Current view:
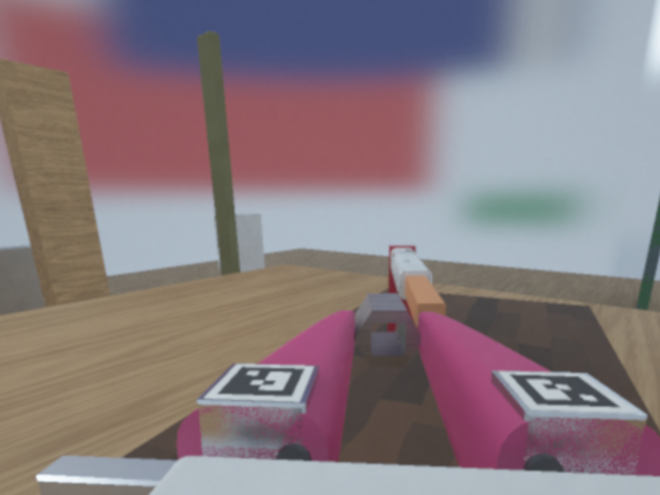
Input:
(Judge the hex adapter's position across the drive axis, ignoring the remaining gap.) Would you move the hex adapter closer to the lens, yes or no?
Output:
No

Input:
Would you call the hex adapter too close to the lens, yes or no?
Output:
Yes

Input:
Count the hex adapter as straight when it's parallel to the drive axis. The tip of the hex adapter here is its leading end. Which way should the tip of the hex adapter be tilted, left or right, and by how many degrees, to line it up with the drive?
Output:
Right, 3.8 degrees

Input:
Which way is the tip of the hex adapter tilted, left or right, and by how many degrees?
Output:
Left, 3.8 degrees

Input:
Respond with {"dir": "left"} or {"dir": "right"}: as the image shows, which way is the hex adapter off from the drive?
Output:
{"dir": "left"}
